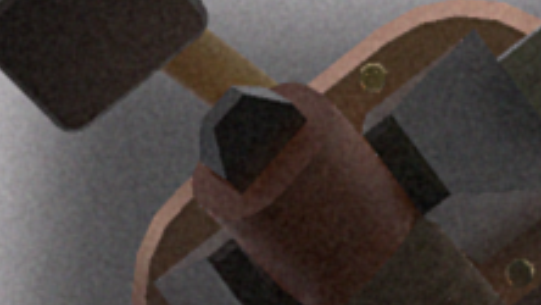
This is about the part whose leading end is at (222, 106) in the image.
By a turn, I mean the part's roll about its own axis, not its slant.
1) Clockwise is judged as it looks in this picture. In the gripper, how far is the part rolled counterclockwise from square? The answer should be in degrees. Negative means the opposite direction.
17

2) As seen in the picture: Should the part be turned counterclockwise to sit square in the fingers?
no

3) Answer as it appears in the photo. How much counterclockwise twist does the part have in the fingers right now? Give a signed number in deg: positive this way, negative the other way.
17
